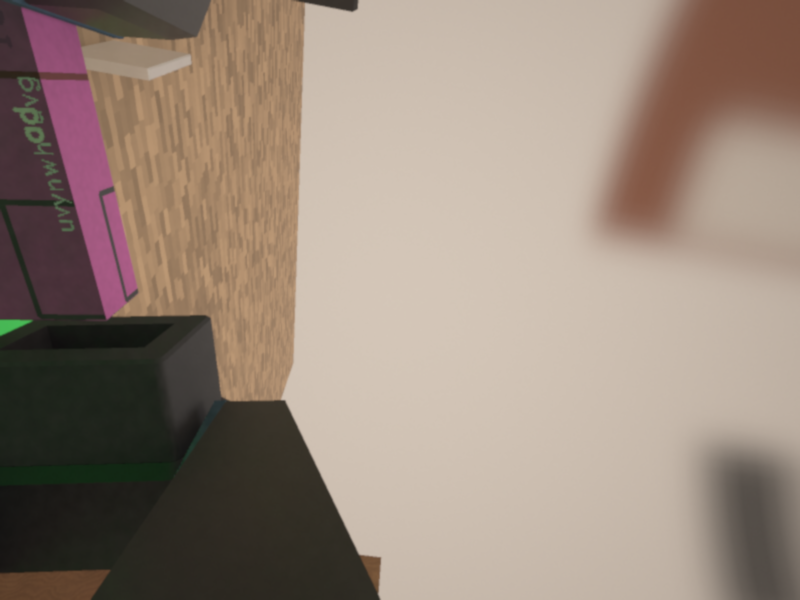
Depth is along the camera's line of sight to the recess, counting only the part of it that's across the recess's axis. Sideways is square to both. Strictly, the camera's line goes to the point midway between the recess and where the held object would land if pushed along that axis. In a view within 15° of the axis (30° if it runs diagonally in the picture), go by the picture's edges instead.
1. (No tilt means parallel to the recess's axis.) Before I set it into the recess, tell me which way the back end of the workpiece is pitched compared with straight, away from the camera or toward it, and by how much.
Toward the camera by 7.6°

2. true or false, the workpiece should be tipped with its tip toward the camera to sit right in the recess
true

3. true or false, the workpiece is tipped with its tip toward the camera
false

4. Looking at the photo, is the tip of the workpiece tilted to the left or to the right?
To the right.

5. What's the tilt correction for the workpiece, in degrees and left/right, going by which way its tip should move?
3.3° left

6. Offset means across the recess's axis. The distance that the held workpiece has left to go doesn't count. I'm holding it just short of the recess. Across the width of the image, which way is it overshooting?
To the left.
